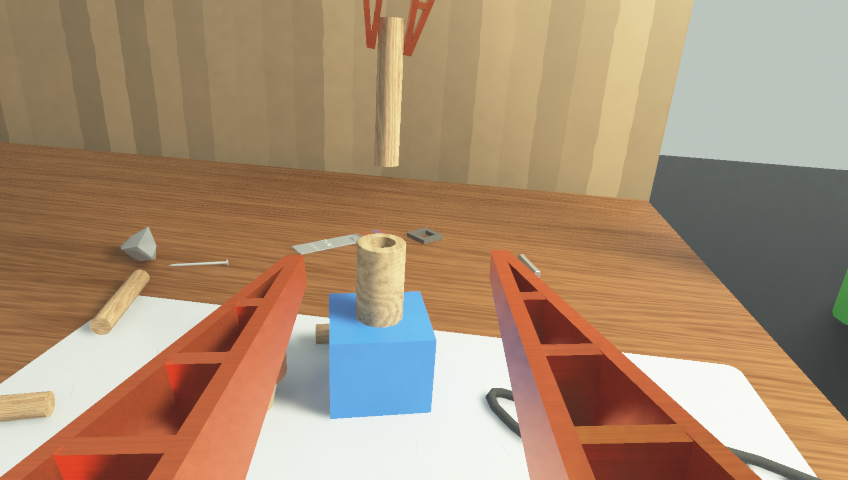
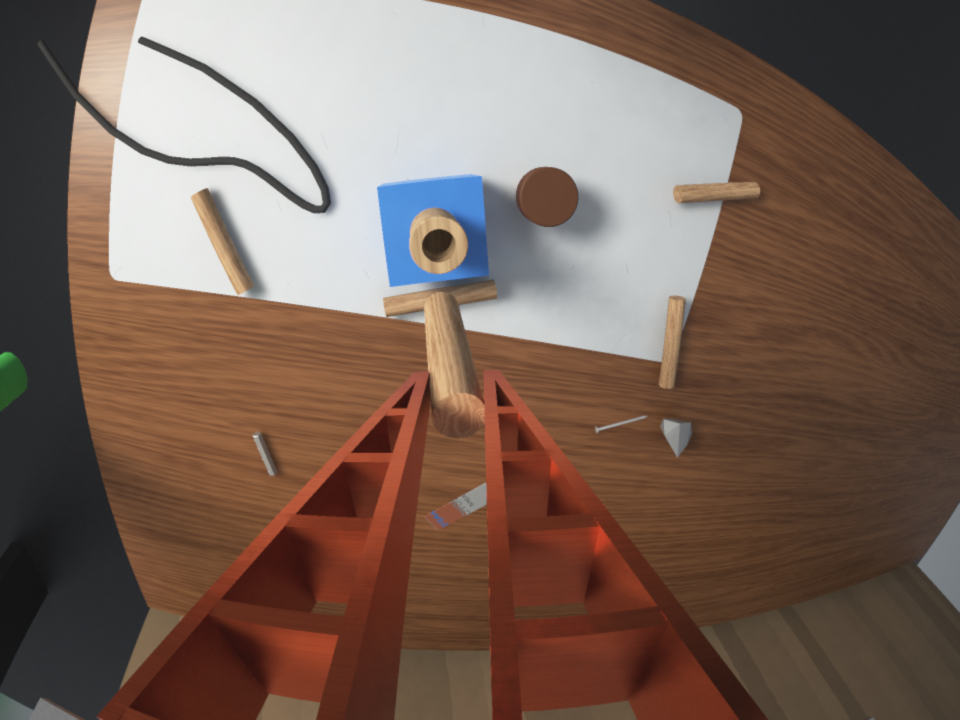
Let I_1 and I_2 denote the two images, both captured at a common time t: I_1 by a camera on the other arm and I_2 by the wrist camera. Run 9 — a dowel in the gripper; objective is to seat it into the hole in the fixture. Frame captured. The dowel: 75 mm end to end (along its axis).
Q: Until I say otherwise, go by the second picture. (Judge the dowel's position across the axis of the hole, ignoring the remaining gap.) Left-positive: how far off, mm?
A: 1.7 mm

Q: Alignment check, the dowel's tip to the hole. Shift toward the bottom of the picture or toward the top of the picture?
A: Up

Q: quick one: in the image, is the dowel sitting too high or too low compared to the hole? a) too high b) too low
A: b

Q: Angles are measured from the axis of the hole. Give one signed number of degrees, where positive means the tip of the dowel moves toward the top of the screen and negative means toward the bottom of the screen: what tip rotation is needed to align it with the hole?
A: -3

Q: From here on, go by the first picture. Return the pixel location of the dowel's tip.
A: (386, 164)

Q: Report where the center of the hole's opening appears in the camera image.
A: (381, 242)

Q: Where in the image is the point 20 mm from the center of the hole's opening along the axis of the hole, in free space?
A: (382, 207)

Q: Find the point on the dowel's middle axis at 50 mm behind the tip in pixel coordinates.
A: (389, 70)

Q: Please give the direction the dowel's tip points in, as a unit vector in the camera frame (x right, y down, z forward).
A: [-0.06, 0.95, 0.32]

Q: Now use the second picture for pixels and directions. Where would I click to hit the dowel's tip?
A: (441, 308)

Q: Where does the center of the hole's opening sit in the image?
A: (439, 245)

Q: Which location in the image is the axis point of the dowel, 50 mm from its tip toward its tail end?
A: (451, 368)

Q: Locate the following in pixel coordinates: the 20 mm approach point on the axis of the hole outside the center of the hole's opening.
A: (441, 254)

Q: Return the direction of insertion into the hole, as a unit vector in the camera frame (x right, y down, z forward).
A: [-0.14, -0.41, 0.90]

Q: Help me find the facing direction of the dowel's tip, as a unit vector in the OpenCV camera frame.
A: [-0.13, -0.45, 0.88]

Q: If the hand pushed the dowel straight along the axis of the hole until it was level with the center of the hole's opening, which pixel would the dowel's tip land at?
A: (436, 283)

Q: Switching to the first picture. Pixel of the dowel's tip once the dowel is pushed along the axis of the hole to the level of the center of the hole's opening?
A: (383, 230)
